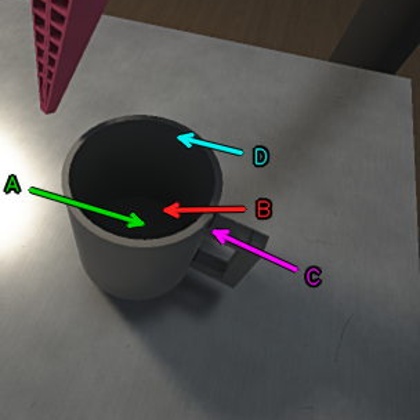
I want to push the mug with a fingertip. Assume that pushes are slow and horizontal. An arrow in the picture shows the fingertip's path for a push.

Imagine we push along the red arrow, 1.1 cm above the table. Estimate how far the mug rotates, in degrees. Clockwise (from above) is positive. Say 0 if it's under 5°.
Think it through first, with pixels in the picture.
The push goes from (243, 209) to (166, 210).
In the picture, it goes mostly left.
The center of mass is at (146, 223). Projected to the push's height, it's at (143, 240).
The push's line passes above the center of mass.
Pushing left, above the center of mass, turns it counterclockwise.
Answer: -13
